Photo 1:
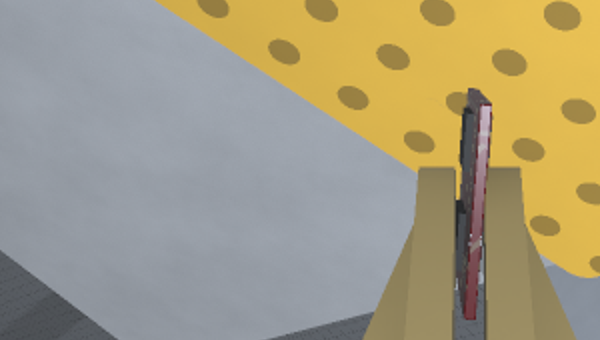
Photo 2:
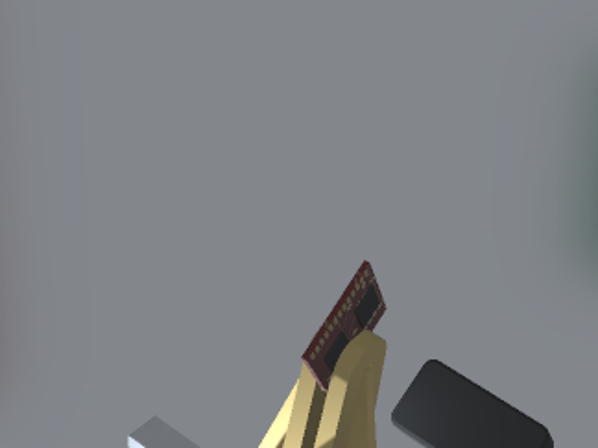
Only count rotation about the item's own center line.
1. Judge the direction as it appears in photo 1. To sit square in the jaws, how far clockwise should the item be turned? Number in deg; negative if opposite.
-4
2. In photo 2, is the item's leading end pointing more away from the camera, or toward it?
Toward
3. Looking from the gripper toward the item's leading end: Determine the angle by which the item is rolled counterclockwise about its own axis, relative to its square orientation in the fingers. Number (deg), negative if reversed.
-4
